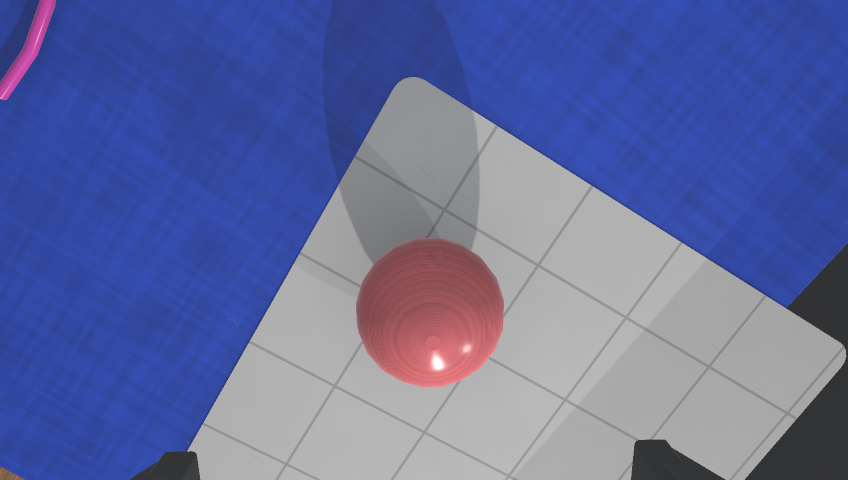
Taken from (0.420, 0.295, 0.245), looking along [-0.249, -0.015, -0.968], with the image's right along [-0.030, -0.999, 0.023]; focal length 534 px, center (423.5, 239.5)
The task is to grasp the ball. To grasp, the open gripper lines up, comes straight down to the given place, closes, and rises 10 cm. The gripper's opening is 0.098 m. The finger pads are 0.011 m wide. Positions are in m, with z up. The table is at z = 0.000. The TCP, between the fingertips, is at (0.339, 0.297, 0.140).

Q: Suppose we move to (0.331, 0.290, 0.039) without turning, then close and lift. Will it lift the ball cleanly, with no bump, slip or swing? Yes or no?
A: Yes

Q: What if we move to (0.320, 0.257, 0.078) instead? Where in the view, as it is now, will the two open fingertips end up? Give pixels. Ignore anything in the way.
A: (390, 397) and (668, 390)

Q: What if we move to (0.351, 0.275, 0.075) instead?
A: (335, 313) and (621, 308)

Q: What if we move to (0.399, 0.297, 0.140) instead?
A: (160, 219) and (651, 210)

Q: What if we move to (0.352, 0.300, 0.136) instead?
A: (184, 413) and (613, 403)

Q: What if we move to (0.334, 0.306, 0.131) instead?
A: (179, 471) and (579, 461)

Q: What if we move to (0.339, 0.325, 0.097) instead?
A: (161, 383) and (483, 375)

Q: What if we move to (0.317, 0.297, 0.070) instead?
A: (282, 398) and (551, 392)
